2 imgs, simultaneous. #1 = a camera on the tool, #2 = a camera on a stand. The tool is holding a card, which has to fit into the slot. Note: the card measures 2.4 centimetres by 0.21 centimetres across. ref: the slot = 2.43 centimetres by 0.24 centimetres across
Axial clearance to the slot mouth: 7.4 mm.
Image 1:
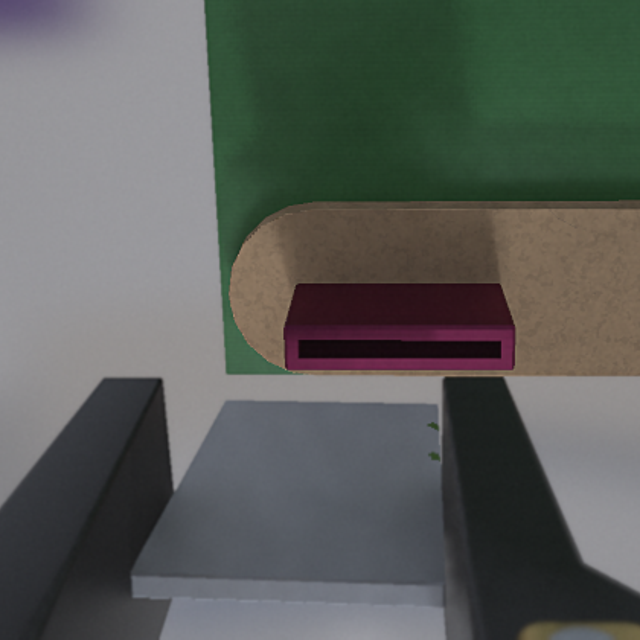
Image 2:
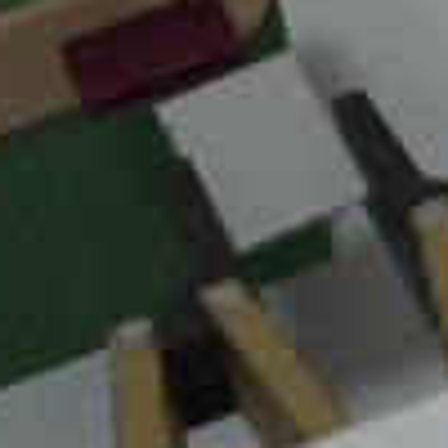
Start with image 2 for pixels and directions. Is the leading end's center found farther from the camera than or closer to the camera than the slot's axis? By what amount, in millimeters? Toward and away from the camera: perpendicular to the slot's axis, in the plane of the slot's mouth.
2.7 mm closer
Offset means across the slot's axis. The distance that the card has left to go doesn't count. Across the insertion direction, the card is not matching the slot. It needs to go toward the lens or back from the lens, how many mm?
Back from the lens, 2.7 mm.
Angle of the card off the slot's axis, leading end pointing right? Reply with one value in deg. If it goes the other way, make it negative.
-2
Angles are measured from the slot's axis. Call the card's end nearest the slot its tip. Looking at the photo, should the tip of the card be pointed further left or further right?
It should be pointed further right.
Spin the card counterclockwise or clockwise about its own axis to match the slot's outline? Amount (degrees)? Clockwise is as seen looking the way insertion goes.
0°
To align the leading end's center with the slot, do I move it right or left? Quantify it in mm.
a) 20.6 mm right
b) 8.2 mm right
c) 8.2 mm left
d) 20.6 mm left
c
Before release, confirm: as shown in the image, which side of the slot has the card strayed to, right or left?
Right
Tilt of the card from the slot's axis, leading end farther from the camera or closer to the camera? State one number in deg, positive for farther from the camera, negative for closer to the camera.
-6
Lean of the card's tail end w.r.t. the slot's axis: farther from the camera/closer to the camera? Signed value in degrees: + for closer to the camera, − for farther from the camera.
-6
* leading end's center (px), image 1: (331, 409)
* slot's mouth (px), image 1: (399, 349)
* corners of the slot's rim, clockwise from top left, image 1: (297, 340), (501, 340), (501, 359), (298, 358)
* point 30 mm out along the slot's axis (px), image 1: (403, 507)
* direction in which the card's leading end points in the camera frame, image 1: [0.07, -0.16, 0.98]
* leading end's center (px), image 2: (223, 80)
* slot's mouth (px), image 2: (167, 81)
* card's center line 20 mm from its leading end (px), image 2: (272, 170)
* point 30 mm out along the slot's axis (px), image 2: (230, 208)
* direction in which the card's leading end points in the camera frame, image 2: [-0.48, -0.73, 0.48]
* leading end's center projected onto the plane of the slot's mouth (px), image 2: (207, 50)
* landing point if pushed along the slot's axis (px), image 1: (335, 378)
